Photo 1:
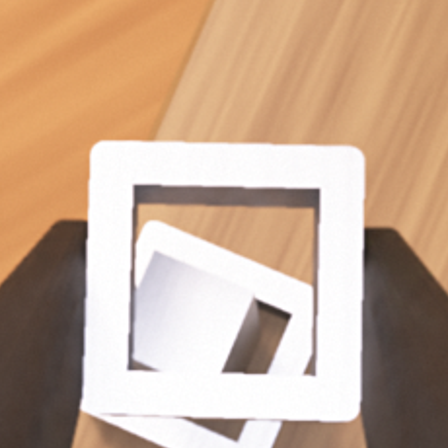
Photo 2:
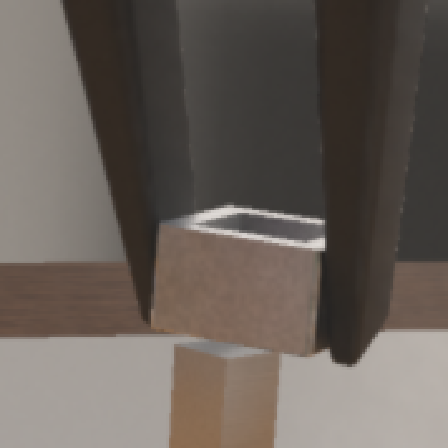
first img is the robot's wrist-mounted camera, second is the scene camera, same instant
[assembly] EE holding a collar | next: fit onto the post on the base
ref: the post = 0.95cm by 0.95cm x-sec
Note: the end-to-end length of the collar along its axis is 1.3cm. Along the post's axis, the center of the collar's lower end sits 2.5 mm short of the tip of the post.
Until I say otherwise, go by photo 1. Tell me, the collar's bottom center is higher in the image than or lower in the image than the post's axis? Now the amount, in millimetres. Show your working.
Bottom at (223, 293), post at (182, 319)
Gap along the axis ≈ 2.5 mm
Pushed straight on, it lands at (224, 296)
Its miss has a component of 22.9 px toward the top of the picture
Scale that way ≈ 11.58 px/mm
Offset = 22.9 / 11.58 = 2.0 mm
=> higher, 2.0 mm
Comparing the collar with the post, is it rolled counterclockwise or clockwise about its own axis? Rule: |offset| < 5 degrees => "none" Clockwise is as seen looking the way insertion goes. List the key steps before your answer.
Across its bottom, its midline runs from (98, 290) to (350, 297)
Matched to the post, that would run from (108, 244) to (340, 343)
So it's rolled about 22° counterclockwise
=> counterclockwise
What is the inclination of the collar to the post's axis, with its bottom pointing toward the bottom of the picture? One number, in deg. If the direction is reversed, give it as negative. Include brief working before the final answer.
Bottom at (223, 293)
10 mm back along its center line: (223, 282)
If it were straight, that would be at (219, 280)
The difference has a component of 1.7 px toward the bottom of the picture
At about 12.51 px/mm, that's 1.7 / 12.51 = 0.1 mm
Its tail end leans asin(0.1 / 10) = 1° that way, so its bottom points toward the top of the picture
=> -1
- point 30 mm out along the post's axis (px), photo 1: (159, 282)
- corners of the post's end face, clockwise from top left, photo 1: (153, 248), (254, 291), (210, 392), (109, 348)
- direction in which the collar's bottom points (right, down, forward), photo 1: [0.05, 0.10, 0.99]
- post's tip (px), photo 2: (227, 347)
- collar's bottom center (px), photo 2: (262, 328)
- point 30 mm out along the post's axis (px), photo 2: (243, 98)
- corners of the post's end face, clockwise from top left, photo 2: (174, 344), (228, 337), (281, 350), (226, 358)
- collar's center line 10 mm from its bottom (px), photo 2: (270, 248)
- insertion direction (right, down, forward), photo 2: [-0.05, 0.95, 0.30]
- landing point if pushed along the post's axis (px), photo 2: (260, 348)
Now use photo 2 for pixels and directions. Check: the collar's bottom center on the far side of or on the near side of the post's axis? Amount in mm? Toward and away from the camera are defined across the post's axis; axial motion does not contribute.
far side, 0.5 mm
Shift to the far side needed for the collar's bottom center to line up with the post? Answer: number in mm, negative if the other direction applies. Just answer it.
-0.5
